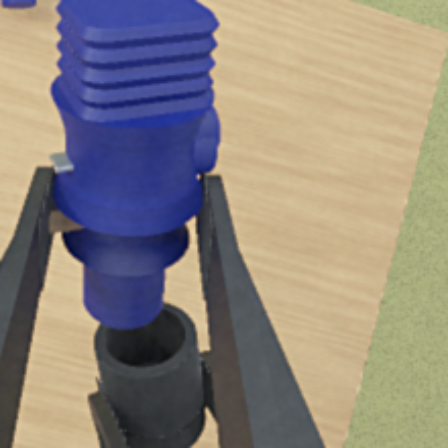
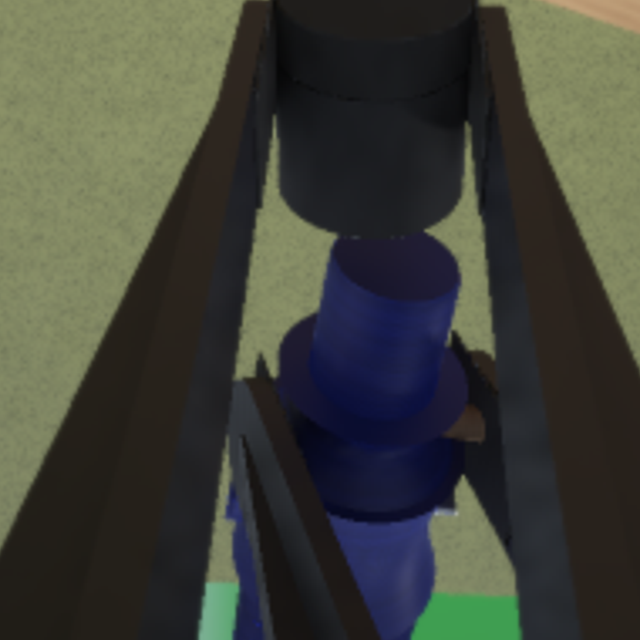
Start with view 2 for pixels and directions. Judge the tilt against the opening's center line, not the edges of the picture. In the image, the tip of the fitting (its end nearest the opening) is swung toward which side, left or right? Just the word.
right

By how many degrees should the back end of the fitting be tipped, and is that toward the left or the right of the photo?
9°, toward the right.

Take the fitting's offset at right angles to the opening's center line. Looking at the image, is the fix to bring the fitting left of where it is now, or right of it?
The fix is to bring it left.

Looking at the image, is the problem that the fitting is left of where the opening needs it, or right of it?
It's right of it.

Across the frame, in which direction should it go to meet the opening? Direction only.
left

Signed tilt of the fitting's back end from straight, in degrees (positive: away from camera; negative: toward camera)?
-4°

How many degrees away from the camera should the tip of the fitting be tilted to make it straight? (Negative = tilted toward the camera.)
-4°
